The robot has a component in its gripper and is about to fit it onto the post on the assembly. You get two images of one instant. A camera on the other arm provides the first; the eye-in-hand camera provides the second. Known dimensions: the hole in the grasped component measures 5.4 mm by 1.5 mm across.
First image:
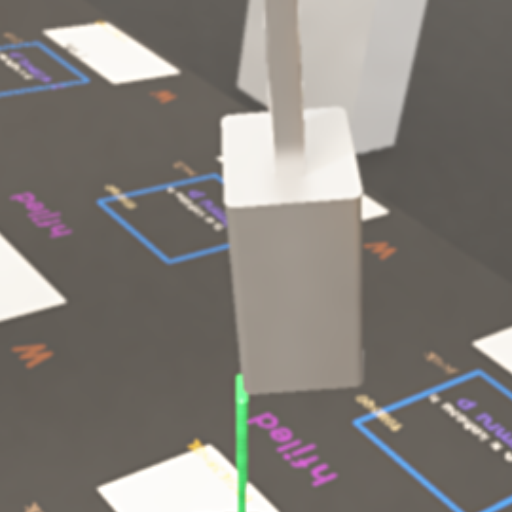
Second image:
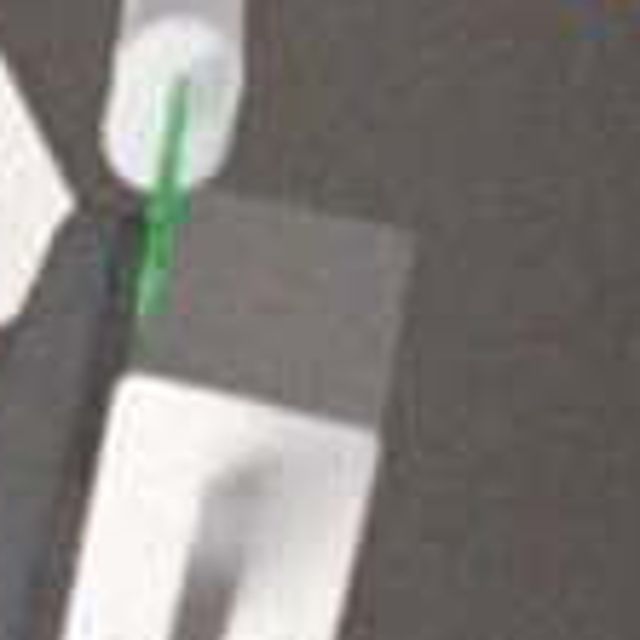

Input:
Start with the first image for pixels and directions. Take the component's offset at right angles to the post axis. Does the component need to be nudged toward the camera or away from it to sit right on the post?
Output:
Toward it

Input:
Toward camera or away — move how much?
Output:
3.0 mm toward the camera.

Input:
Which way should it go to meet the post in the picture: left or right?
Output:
Left

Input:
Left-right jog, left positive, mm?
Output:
5.6 mm

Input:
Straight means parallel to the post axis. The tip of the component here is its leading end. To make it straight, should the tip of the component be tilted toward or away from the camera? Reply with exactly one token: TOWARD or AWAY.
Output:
TOWARD

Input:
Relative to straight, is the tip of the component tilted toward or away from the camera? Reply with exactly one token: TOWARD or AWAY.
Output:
AWAY

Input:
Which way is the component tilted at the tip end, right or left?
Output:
Right

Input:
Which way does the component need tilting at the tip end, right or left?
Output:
Left

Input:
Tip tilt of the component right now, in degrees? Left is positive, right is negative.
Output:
-4°
